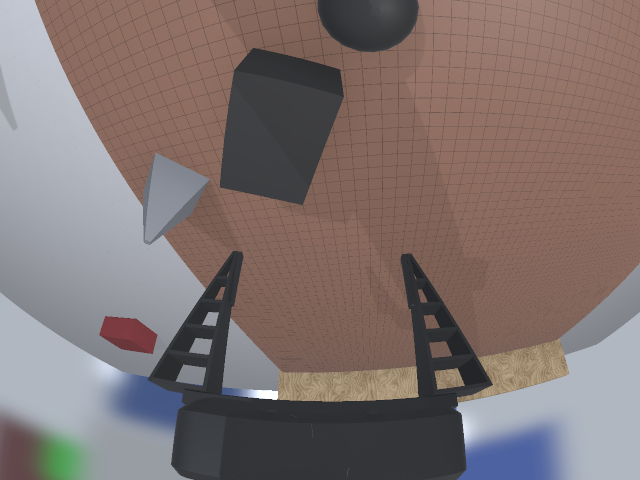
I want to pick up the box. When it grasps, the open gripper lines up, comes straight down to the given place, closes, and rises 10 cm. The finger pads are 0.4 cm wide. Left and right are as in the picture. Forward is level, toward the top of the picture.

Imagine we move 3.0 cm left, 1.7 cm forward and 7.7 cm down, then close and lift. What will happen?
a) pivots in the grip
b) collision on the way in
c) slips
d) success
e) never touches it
d

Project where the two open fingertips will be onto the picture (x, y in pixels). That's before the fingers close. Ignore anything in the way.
(218, 143) and (338, 141)

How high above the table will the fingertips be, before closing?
4.8 cm
